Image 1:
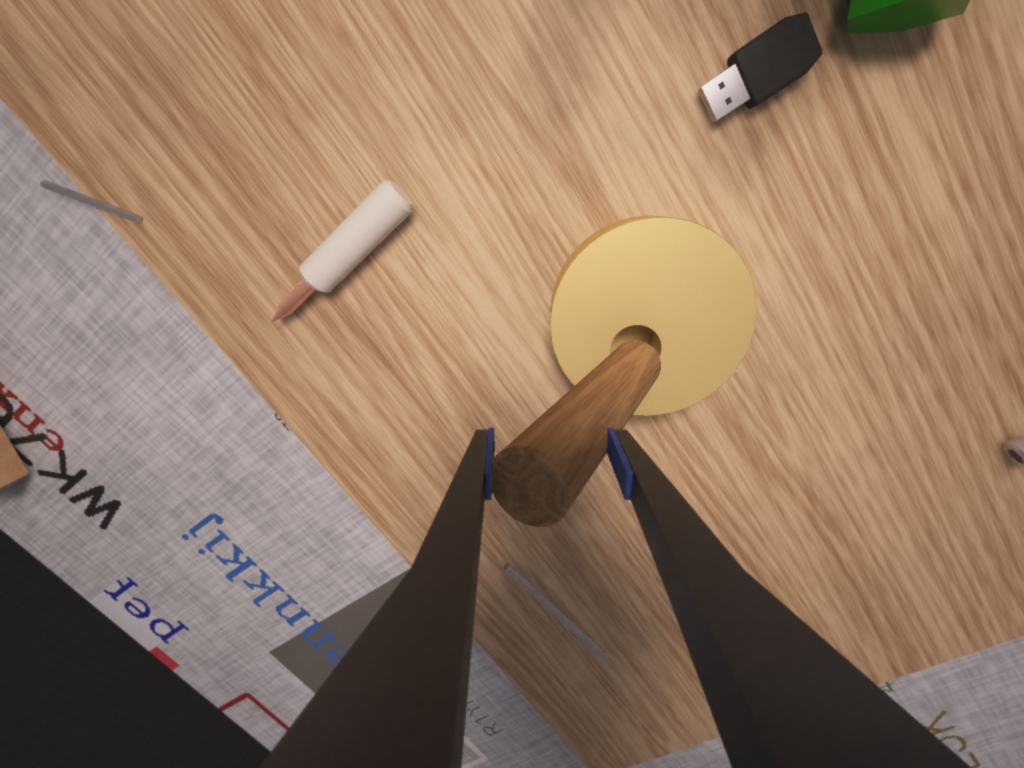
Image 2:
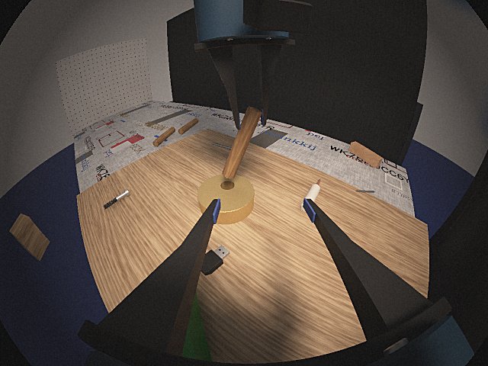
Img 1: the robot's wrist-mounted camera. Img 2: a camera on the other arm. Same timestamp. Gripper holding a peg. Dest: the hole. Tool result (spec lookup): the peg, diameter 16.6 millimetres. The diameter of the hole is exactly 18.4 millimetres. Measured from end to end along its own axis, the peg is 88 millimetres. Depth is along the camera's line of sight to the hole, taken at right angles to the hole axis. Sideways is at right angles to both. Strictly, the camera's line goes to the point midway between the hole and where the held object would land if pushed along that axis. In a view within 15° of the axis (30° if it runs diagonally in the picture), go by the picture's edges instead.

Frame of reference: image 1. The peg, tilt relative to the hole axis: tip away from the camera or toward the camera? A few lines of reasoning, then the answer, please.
Tip at [636, 363]
50 mm back along its center line: [590, 416]
If it were straight, that would be at [669, 428]
The difference has a component of 38.3 px toward the camera
At about 3.77 px/mm, that's 38.3 / 3.77 = 10.2 mm
Its tail end leans asin(10.2 / 50) = 12° that way, so its tip points away from the camera
Answer: Away

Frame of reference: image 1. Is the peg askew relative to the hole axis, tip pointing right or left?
Right
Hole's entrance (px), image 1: [635, 349]
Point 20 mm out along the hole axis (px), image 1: [645, 366]
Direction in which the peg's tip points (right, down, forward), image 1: [0.45, -0.30, 0.84]
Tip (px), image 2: [228, 175]
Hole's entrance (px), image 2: [227, 185]
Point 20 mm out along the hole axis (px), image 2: [226, 172]
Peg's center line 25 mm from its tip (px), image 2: [234, 158]
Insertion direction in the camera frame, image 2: [-0.01, 0.78, 0.62]
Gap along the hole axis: 14.7 mm
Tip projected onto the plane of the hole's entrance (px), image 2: [228, 184]
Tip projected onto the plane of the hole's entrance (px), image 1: [630, 351]

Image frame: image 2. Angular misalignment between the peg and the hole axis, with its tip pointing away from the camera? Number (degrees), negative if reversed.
-2

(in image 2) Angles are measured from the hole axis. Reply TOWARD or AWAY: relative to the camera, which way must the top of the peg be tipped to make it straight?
TOWARD
